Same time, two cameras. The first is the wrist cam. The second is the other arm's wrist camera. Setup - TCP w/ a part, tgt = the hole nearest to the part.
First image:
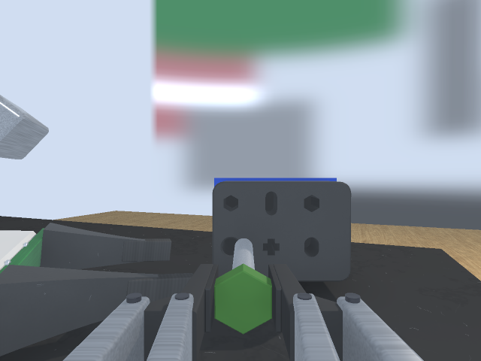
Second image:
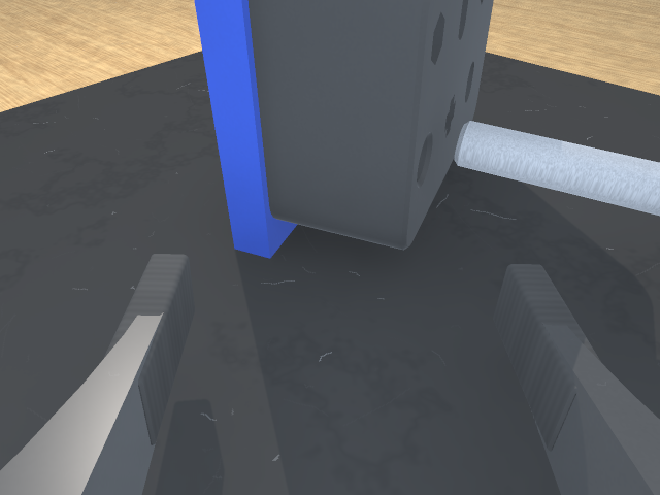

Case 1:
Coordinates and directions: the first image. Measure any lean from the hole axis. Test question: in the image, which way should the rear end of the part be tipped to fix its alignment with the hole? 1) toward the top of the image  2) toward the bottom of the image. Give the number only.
1

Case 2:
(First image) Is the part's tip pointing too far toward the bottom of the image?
No

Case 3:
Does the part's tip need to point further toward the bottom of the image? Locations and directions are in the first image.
Yes

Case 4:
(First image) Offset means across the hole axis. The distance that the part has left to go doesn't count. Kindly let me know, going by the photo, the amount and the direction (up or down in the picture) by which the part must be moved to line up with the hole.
Down, 2.1 mm

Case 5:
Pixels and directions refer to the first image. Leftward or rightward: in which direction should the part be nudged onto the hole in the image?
Leftward

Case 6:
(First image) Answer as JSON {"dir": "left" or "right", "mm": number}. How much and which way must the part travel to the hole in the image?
{"dir": "left", "mm": 8.9}

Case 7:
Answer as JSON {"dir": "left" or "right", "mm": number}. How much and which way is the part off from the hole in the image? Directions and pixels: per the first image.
{"dir": "right", "mm": 8.9}
